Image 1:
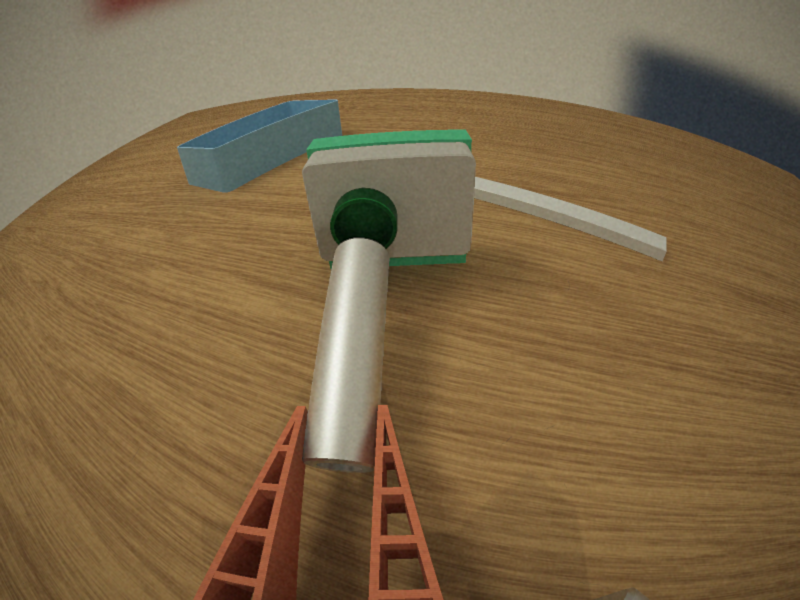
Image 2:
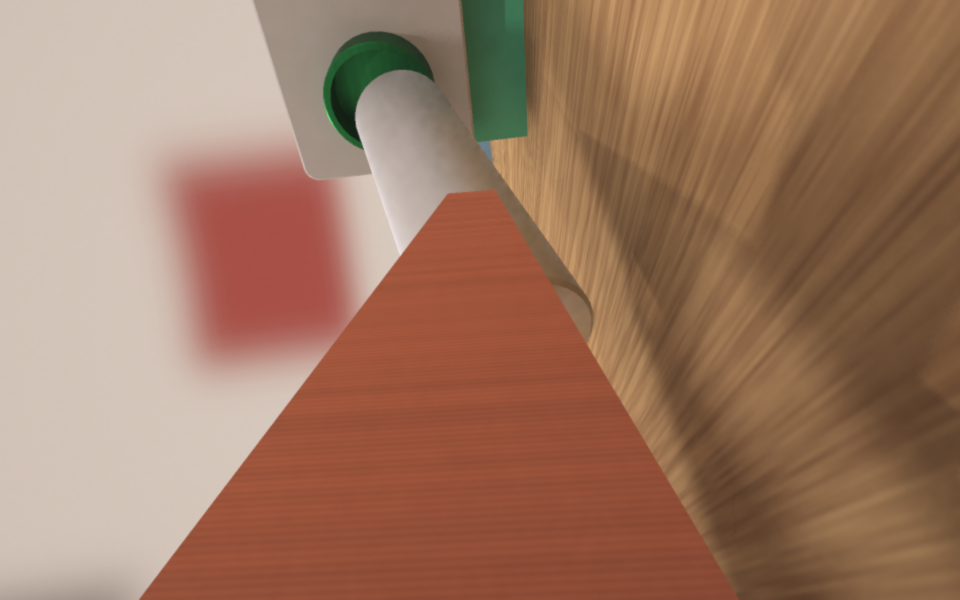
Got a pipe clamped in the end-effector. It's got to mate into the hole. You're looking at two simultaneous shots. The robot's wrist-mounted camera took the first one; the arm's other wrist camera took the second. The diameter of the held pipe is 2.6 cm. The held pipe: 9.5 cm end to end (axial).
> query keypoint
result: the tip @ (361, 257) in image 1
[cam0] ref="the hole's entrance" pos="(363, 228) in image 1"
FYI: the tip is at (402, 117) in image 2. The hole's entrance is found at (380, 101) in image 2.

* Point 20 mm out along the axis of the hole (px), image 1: (359, 251)
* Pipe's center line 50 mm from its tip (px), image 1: (350, 353)
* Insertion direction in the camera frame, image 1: [0.00, -0.67, 0.74]
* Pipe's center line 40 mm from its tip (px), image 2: (436, 183)
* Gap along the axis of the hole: 14.8 mm
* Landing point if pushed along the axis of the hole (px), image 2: (403, 99)
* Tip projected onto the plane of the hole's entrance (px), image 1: (364, 240)
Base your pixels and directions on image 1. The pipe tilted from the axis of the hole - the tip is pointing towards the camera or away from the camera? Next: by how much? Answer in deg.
Towards, 12°
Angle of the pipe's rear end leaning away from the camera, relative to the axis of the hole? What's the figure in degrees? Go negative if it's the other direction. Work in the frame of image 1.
12
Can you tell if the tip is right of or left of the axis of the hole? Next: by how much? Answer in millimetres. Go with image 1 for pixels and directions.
Right, 1.4 mm
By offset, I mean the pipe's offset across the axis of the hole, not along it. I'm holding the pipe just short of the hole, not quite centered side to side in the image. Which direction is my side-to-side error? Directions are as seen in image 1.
Rightward.
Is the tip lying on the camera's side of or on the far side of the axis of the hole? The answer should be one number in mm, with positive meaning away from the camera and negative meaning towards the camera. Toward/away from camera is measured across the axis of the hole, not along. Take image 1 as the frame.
7.0
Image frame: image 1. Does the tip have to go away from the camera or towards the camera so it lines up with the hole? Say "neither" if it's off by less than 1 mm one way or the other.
Towards
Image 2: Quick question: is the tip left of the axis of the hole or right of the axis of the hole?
Right
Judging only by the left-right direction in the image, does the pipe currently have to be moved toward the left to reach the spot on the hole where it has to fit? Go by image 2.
Yes
